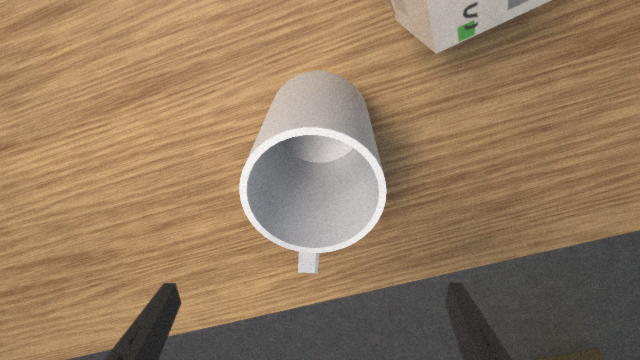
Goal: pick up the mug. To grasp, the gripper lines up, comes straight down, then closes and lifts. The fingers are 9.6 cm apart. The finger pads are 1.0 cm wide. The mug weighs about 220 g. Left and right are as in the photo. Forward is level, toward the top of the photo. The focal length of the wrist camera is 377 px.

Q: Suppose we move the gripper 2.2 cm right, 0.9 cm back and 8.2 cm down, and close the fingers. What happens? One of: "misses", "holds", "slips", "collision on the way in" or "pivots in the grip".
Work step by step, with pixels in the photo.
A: Open fingertips: (272, 195) and (445, 194)
Their height above the table: 8.0 cm
Way in: a finger hits the mug at (260, 228).
Answer: collision on the way in
